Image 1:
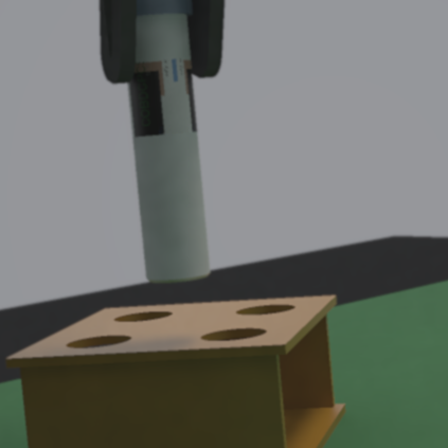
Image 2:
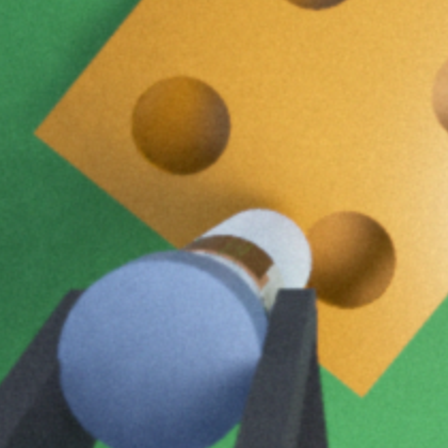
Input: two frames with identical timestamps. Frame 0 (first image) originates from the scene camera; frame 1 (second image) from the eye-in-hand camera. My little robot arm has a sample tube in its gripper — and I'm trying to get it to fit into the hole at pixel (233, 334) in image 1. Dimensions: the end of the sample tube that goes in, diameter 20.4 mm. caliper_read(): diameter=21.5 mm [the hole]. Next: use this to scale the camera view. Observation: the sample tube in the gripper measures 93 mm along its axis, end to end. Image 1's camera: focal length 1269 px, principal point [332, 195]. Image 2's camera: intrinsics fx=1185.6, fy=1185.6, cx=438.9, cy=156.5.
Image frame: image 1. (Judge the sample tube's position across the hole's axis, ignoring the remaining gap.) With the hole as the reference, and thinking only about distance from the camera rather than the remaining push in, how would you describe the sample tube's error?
Closer to the camera than the target
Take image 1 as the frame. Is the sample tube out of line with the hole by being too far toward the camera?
Yes
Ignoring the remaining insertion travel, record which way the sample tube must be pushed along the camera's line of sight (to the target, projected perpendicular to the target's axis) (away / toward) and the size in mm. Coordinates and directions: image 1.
Away, 3.7 mm
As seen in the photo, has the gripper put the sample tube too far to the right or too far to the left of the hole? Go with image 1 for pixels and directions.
It has put it too far to the left.
